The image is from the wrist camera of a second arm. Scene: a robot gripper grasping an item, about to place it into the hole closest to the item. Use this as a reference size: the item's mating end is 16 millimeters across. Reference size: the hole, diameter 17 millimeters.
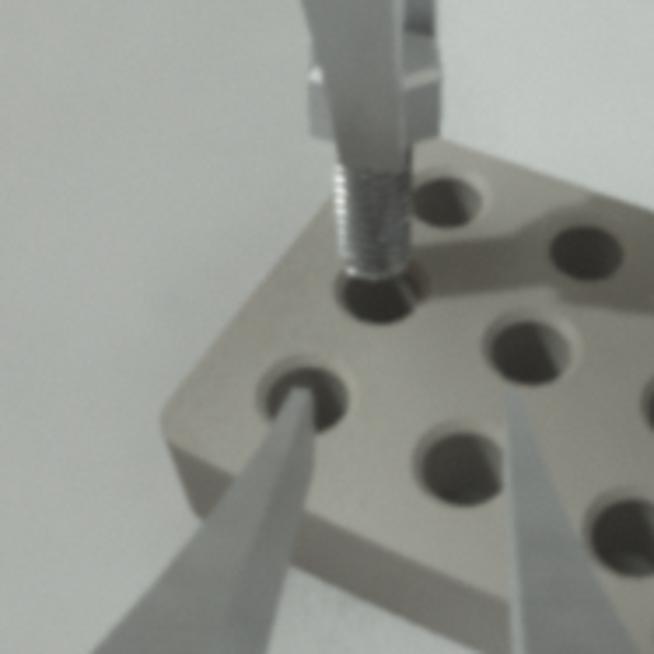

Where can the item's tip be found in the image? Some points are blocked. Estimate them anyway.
(374, 257)
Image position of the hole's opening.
(381, 288)
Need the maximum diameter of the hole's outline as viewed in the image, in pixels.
79 px
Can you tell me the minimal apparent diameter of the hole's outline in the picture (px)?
60 px
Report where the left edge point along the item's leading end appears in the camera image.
(340, 258)
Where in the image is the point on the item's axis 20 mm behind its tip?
(374, 180)
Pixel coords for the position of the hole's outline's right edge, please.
(421, 286)
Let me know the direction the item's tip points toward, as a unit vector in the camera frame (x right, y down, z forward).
[-0.05, 0.83, 0.56]
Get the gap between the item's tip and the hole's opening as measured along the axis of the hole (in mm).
5 mm
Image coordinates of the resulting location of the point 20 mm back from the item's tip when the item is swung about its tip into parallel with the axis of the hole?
(370, 190)
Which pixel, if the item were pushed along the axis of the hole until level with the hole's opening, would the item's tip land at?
(375, 274)
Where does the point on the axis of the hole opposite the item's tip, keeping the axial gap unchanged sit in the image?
(380, 271)
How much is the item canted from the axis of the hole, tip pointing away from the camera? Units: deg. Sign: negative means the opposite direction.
-10
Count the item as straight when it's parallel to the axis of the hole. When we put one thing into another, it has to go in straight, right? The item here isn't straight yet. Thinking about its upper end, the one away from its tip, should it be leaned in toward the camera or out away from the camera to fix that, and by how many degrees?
In toward the camera, 10 degrees.
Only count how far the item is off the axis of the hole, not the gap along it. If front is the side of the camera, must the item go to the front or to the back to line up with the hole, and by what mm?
To the front, 4 mm.
